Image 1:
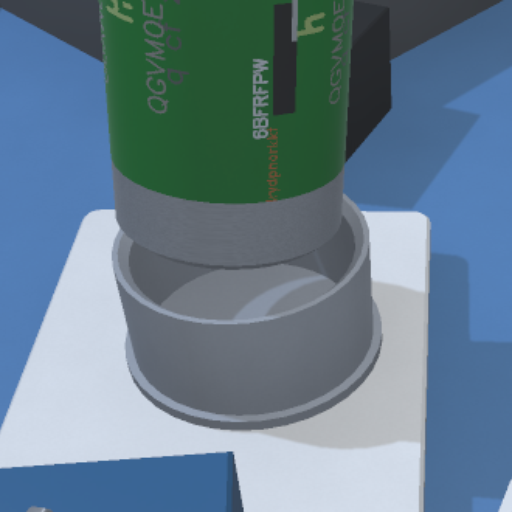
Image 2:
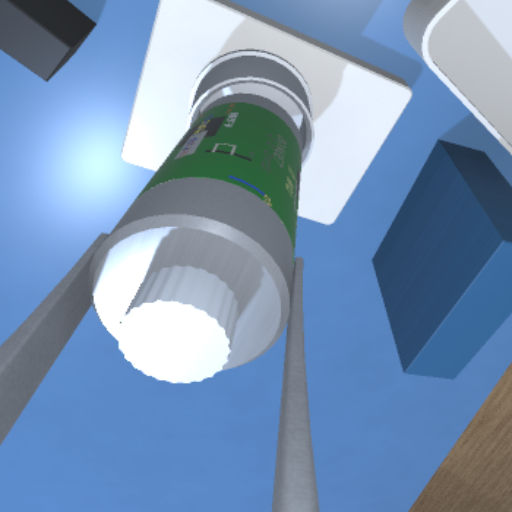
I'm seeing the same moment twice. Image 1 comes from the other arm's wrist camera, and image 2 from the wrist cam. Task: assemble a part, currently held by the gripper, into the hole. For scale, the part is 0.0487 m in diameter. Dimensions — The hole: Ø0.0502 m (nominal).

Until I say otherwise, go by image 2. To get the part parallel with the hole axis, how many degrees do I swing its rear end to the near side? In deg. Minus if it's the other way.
-8
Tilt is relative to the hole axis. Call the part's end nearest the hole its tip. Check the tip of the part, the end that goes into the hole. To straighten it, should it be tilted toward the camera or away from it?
Toward the camera
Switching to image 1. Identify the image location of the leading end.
x=230, y=219
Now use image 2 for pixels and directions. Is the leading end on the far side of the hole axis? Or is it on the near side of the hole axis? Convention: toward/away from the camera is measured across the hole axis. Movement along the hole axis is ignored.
Far side
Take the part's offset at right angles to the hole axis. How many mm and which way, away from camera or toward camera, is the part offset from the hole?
1.6 mm away from the camera.
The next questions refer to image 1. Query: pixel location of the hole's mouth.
x=241, y=240
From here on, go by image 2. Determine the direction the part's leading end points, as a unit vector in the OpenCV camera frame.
[0.02, -0.48, 0.88]
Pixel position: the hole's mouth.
x=251, y=138
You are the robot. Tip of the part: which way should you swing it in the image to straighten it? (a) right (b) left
b
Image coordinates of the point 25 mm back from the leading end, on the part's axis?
x=238, y=170
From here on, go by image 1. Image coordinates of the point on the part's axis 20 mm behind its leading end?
x=229, y=132
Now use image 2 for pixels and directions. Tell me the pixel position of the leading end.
x=247, y=146
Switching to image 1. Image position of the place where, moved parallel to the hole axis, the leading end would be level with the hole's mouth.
x=233, y=238
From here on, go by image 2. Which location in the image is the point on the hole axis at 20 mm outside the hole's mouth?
x=250, y=161
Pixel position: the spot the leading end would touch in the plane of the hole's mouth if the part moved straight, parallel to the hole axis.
x=247, y=141
